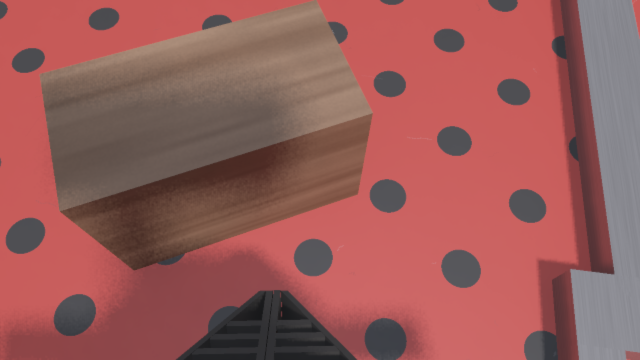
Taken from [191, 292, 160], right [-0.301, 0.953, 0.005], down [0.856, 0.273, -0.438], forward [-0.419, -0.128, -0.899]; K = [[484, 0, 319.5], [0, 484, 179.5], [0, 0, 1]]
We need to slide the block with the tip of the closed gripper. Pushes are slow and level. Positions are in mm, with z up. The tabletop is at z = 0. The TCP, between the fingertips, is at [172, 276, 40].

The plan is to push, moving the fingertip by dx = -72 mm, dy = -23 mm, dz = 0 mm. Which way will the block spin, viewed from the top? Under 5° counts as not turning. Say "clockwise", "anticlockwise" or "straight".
anticlockwise
